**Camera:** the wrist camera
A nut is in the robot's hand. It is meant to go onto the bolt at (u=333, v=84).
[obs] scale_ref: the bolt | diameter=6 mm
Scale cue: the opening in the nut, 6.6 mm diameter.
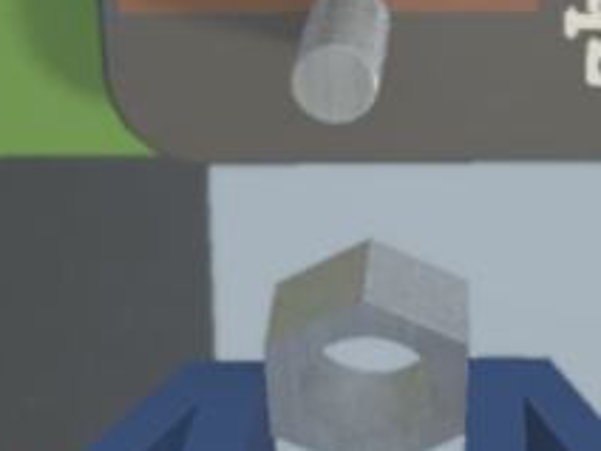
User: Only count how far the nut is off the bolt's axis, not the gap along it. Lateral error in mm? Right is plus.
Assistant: 5.0 mm
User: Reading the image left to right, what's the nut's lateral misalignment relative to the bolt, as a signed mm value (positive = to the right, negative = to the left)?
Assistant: +5.0 mm
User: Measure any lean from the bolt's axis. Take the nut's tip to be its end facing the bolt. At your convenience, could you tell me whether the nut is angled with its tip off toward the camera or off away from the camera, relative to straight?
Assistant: Toward
